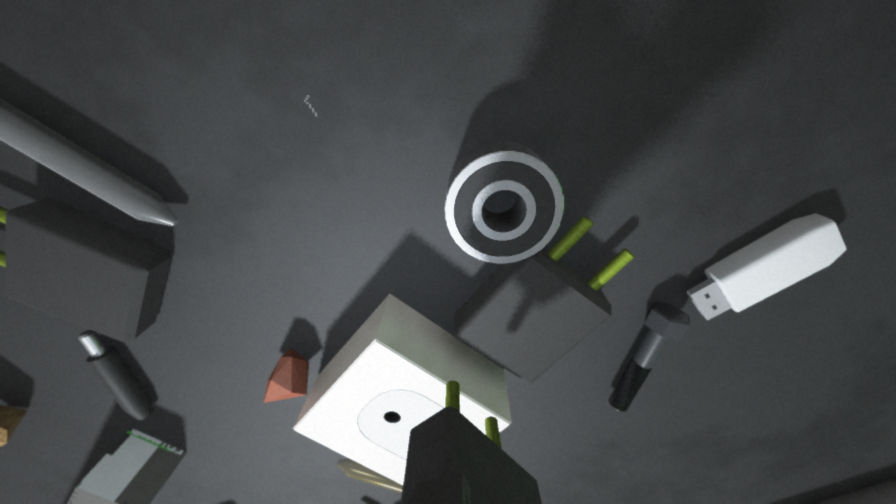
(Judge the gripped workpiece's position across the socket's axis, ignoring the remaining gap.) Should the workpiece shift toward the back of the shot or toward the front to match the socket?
Toward the back
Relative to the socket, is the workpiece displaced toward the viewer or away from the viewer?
Toward the viewer
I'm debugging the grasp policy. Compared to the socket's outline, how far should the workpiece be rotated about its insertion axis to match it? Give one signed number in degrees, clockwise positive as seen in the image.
-10°
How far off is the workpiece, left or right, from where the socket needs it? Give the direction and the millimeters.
19 mm right
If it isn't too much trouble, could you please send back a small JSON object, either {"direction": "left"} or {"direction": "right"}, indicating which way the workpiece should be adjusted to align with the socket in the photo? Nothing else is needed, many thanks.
{"direction": "left"}
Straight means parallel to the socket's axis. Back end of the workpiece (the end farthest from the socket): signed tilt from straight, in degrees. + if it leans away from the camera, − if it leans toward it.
-3°
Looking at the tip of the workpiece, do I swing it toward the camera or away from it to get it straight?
Toward
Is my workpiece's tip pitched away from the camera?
Yes.
